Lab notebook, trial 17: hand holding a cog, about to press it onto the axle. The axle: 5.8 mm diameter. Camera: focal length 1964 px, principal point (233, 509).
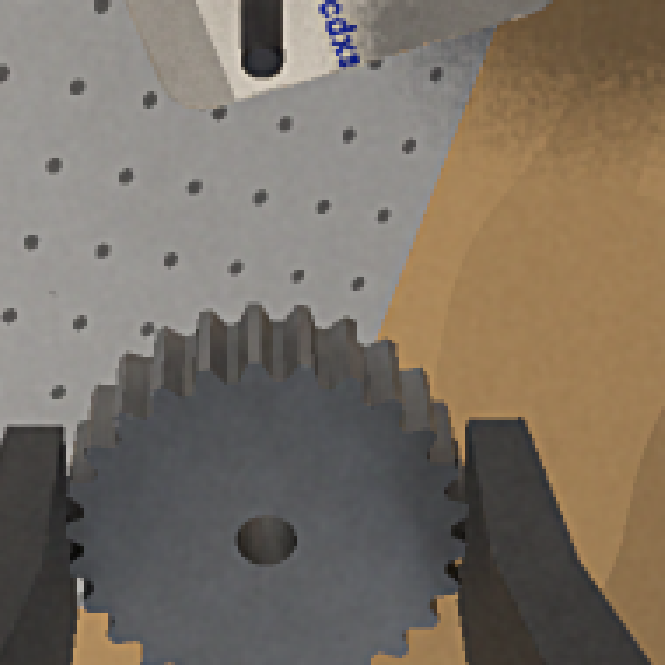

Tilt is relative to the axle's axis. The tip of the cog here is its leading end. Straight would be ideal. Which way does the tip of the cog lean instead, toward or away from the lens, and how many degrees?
Away from the lens, 12°
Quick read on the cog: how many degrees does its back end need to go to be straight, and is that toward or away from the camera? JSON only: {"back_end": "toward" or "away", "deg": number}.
{"back_end": "away", "deg": 12}
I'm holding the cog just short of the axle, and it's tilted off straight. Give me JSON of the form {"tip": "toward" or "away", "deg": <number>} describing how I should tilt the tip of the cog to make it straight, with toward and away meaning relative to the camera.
{"tip": "toward", "deg": 12}
